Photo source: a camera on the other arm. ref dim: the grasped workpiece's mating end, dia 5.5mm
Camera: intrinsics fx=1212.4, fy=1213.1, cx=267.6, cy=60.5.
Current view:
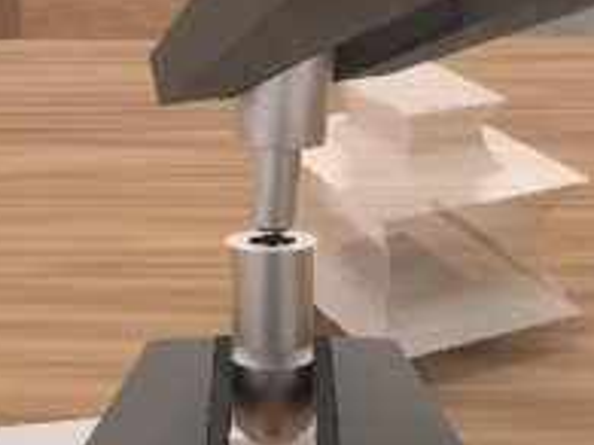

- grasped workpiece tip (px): [271, 229]
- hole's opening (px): [272, 240]
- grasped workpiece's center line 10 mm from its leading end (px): [279, 147]
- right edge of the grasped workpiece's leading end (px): [287, 230]
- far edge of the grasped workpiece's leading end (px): [271, 224]
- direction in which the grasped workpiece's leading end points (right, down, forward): [-0.09, 0.99, 0.14]
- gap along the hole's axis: 1 mm
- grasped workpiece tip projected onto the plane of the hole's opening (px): [271, 240]
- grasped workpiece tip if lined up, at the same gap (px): [272, 229]

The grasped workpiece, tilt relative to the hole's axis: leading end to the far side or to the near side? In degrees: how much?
3° to the far side

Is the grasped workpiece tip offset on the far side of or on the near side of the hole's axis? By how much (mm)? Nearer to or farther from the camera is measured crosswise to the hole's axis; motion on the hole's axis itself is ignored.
0 mm

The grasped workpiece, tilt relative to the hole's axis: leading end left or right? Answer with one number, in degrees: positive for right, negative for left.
-5
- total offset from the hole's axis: 0 mm
